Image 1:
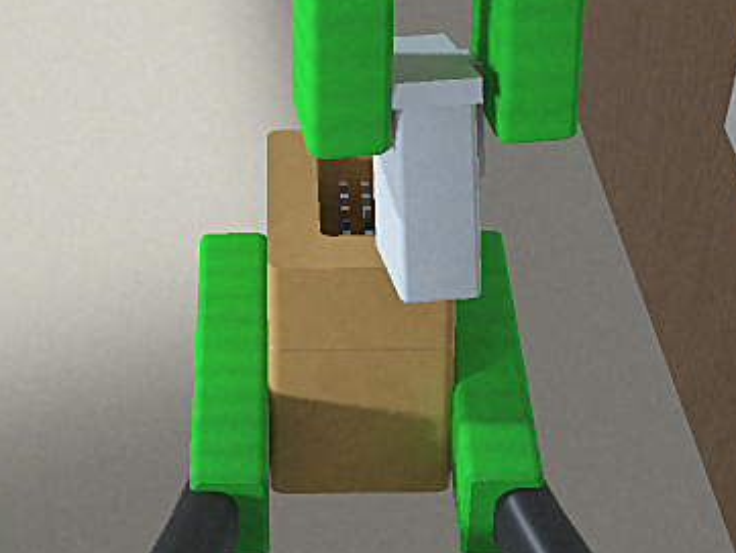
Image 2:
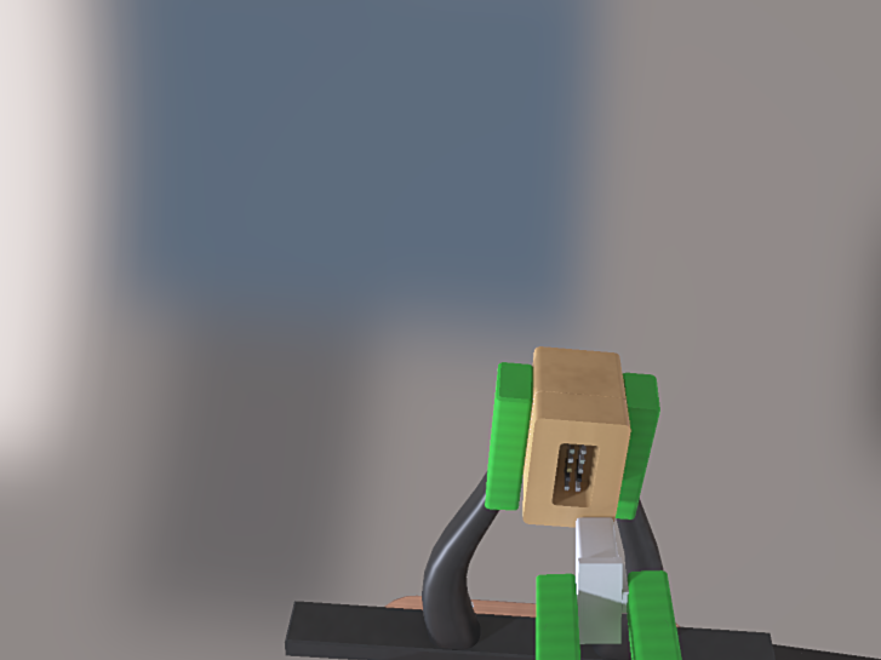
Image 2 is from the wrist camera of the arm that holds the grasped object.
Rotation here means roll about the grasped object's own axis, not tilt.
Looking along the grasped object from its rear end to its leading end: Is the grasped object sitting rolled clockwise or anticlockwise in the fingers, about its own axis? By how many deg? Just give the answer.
clockwise, 1.7°

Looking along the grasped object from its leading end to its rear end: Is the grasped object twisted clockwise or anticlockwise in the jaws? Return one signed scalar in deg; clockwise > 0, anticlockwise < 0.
-1.7

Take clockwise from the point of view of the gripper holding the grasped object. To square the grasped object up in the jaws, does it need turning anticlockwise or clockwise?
anticlockwise
